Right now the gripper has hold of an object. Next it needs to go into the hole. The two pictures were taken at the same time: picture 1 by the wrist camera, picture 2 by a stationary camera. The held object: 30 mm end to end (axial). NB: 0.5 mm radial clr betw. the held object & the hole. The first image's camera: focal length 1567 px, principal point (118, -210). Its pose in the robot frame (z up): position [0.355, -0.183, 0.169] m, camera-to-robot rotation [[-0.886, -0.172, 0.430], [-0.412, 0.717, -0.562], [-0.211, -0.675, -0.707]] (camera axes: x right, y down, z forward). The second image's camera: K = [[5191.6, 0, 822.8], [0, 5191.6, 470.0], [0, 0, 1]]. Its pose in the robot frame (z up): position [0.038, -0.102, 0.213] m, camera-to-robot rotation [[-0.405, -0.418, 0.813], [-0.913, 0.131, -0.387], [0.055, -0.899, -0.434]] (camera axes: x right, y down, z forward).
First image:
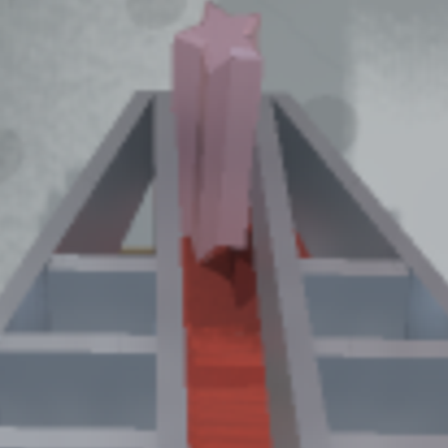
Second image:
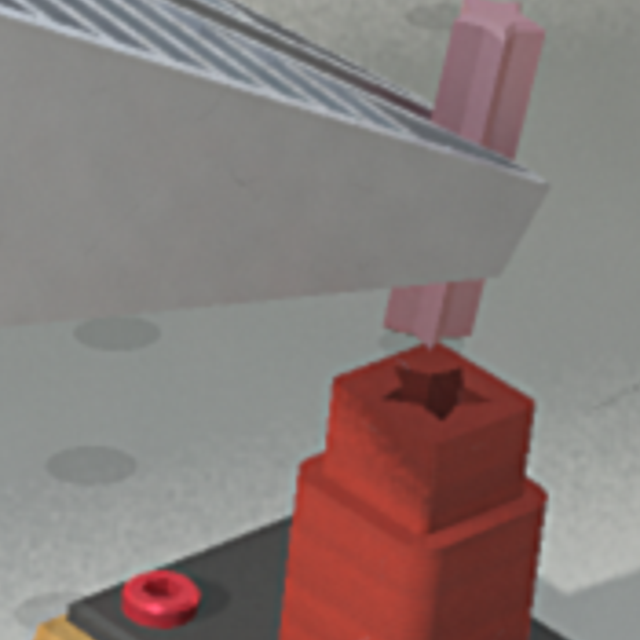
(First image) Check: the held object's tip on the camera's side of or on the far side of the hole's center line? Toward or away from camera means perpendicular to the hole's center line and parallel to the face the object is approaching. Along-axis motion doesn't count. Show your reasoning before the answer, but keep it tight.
The first image: leading end at (209, 227), hole at (252, 263)
The second image: leading end at (424, 328), hole at (434, 391)
Let g be the gap along the axis, d the offset away from the first image's camera, and s the offset to the right in the first image
s ≈ -3.7 mm
In the first image it looks 3.3 mm out along the axis: 0.45 g + 0.89 d + 0.02 s = 3.3
In the second image it looks 5.0 mm out along the axis: 0.87 g + 0.38 d - 0.32 s = 5.0
Solving: g = 3.5 mm, d = 2.0 mm
Final answer: Far side
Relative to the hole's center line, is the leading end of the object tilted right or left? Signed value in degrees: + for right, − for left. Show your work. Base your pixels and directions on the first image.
Leading end at (209, 227)
20 mm back along its center line: (217, 103)
If it were straight, that would be at (197, 113)
The difference has a component of 21.6 px right
At about 11.96 px/mm, that's 21.6 / 11.96 = 1.8 mm
Its rear end leans asin(1.8 / 20) = 5° that way, so its leading end points left
Final answer: -5
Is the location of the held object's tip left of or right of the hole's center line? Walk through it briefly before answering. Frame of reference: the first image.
Leading end at (209, 227), hole at (252, 263)
Gap along the axis ≈ 3.5 mm
Pushed straight in, it lands at (211, 245)
Its miss has a component of 39.4 px left
Scale that way ≈ 10.67 px/mm
Offset = 39.4 / 10.67 = 3.7 mm
Final answer: Left
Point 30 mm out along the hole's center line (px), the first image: (240, 88)
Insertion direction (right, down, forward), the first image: [0.09, 0.69, 0.72]
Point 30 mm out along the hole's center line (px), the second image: (474, 64)
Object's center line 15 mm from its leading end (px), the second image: (461, 172)
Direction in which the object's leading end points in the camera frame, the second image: [-0.24, 0.82, 0.51]
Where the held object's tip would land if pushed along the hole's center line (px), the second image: (419, 365)
